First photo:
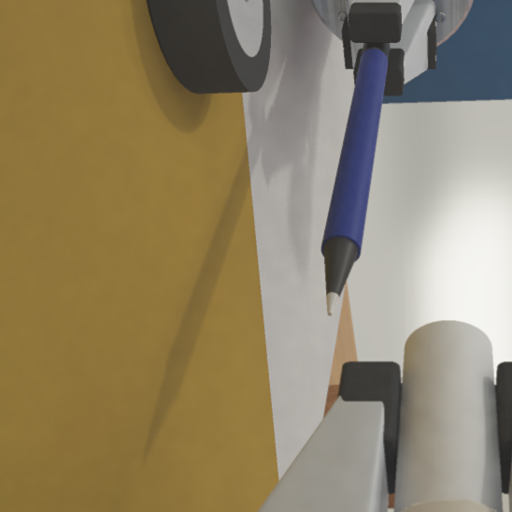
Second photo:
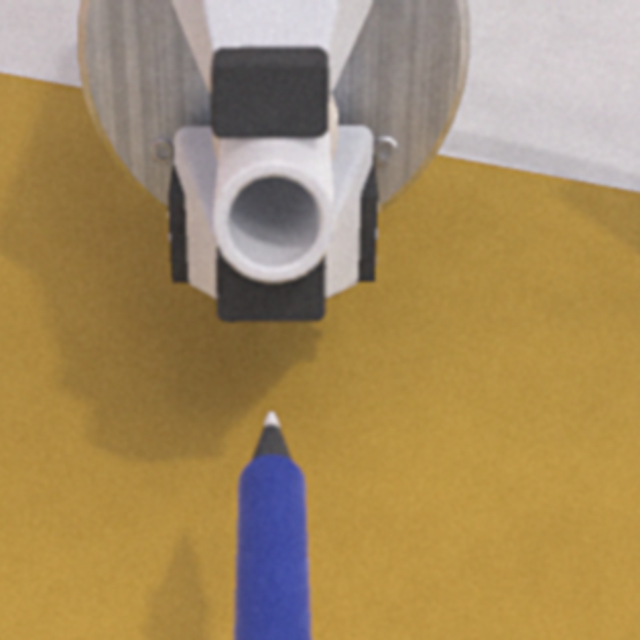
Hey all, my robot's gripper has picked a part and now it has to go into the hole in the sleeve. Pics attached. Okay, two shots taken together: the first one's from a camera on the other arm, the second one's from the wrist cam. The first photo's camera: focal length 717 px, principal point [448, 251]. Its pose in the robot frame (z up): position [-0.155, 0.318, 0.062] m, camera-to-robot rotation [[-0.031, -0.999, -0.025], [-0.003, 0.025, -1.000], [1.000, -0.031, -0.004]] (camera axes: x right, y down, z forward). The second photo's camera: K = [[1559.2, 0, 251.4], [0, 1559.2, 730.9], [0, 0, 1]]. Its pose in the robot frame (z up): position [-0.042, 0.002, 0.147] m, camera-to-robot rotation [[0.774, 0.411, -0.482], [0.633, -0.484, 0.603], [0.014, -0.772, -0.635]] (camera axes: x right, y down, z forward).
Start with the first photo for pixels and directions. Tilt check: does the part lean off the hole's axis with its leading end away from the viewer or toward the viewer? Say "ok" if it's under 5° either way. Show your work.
Leading end at [329, 314]
50 mm back along its center line: [353, 178]
If it were straight, that would be at [353, 180]
The difference has a component of 1.3 px toward the viewer
At about 3.14 px/mm, that's 1.3 / 3.14 = 0.4 mm
Its back end leans asin(0.4 / 50) = 0° that way
Answer: ok

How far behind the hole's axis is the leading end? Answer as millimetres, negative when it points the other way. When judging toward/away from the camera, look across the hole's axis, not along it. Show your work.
The first photo: leading end at [329, 314], hole at [448, 349]
The second photo: leading end at [271, 415], hole at [273, 223]
Let g be the gap along the axis, d the offset away from the first photo's camera, and s the offset to the right in the first photo
s ≈ -24.8 mm
In the first photo it looks 7.4 mm out along the axis: 0.74 g - 0.67 d - 0.08 s = 7.4
In the second photo it looks 0.0 mm across the axis (right is positive): -0.99 d - 0.13 s = 0.0
Solving: g = 10.3 mm, d = 3.3 mm
Answer: +3.3

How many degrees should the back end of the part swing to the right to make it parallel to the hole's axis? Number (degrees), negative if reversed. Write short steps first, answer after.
Leading end at [329, 314]
50 mm back along its center line: [353, 178]
If it were straight, that would be at [353, 180]
The difference has a component of 0.3 px to the left
At about 3.82 px/mm, that's 0.3 / 3.82 = 0.1 mm
Its back end leans asin(0.1 / 50) = 0° that way
Answer: 0
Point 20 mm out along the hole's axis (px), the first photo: [448, 282]
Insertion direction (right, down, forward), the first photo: [0.00, 0.64, -0.77]
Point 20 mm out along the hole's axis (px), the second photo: [273, 278]
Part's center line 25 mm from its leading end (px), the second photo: [271, 500]
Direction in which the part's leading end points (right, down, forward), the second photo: [0.01, -0.62, 0.78]
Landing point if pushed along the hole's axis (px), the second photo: [271, 384]
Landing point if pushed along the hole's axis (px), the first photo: [323, 351]
